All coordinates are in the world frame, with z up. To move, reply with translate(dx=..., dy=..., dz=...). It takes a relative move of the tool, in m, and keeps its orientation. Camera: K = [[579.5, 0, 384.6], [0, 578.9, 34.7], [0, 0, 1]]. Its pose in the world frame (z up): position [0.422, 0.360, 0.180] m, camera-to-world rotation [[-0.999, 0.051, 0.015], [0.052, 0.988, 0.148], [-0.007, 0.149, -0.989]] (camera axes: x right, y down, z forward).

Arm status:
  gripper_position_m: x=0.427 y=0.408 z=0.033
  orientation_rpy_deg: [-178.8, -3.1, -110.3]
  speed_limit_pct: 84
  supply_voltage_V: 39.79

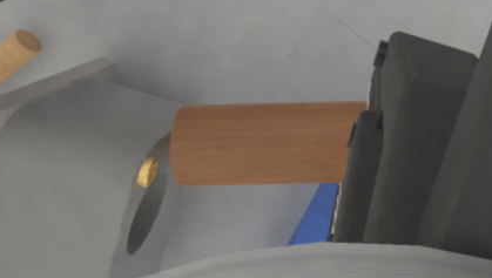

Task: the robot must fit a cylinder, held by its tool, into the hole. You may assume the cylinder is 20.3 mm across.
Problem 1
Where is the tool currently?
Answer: x=0.427 y=0.408 z=0.033
